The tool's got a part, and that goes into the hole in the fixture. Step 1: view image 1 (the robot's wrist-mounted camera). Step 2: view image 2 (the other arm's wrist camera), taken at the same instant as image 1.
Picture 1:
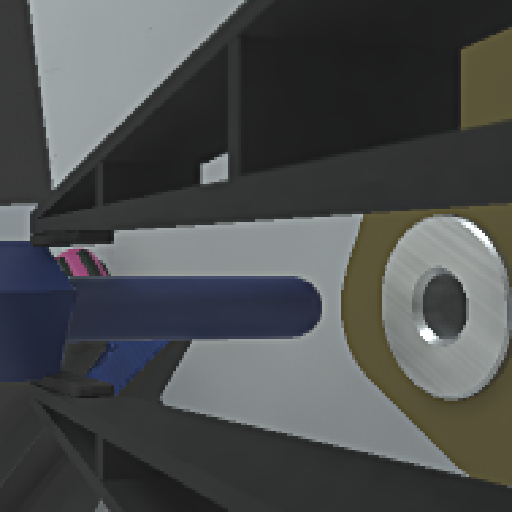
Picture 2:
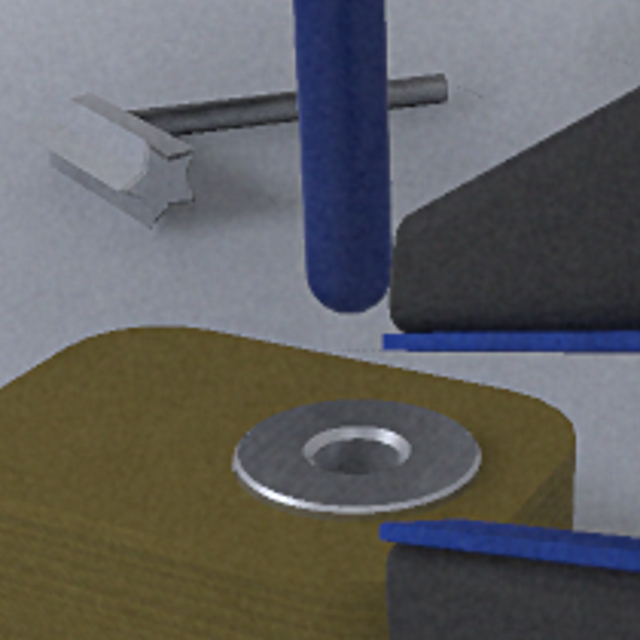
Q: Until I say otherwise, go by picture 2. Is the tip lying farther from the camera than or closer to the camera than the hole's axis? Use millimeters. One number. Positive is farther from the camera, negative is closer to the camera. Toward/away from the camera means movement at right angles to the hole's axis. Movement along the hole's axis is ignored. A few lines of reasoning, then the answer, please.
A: Picture 2: tip at (351, 310), hole at (356, 449)
Picture 1: tip at (316, 306), hole at (438, 306)
Let g be the gap along the axis, d the offset away from picture 2's camera, and s the offset to the right in picture 2
s ≈ -0.4 mm
In picture 2 it looks 11.9 mm out along the axis: 0.9 g + 0.45 d = 11.9
In picture 1 it looks 13.3 mm out along the axis: 0.78 g - 0.63 d + 0.05 s = 13.3
Solving: g = 14.7 mm, d = -2.9 mm
=> -2.9

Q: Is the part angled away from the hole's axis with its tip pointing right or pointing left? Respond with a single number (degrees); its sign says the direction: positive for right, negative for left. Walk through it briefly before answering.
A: Tip at (351, 310)
20 mm back along its center line: (342, 82)
If it were straight, that would be at (347, 83)
The difference has a component of 5.6 px left
At about 12.24 px/mm, that's 5.6 / 12.24 = 0.5 mm
Its back end leans asin(0.5 / 20) = 1° that way, so its tip points right
=> 1

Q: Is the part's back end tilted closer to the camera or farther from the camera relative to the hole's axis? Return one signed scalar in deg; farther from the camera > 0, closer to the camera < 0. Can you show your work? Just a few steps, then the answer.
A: If it were straight, the part would be seen about 68° from end-on
It's seen about 68° from end-on
Its back end leans 68 - 68 = 0°
=> 0
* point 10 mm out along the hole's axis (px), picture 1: (366, 309)
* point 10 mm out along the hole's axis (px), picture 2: (355, 347)
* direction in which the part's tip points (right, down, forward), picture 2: [0.05, 0.92, 0.39]
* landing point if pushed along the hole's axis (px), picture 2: (353, 464)
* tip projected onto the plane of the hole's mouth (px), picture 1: (422, 302)
